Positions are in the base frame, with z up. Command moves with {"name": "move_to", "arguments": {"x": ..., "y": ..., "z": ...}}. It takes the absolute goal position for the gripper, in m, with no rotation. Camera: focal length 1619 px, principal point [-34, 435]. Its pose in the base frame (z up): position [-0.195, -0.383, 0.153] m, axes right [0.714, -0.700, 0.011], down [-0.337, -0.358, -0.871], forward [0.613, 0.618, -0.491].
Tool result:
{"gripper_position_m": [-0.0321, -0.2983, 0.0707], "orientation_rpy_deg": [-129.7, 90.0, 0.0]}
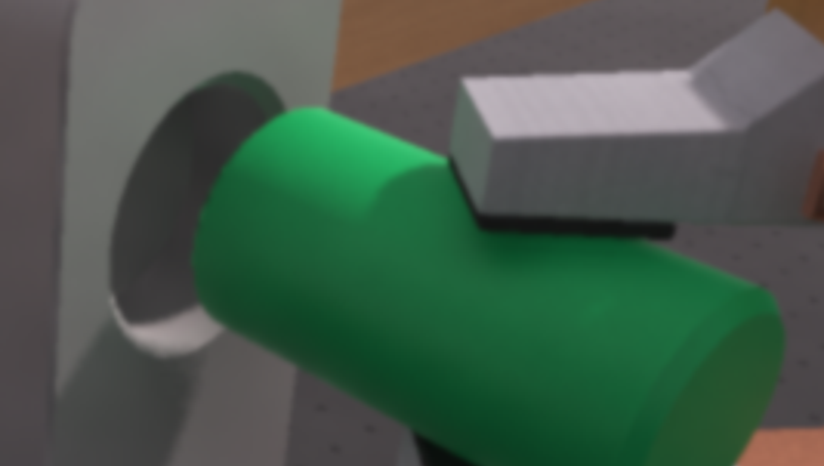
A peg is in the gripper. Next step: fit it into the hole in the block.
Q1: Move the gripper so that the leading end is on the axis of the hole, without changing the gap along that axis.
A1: {"name": "move_to", "arguments": {"x": -0.0382, "y": -0.2983, "z": 0.0705}}
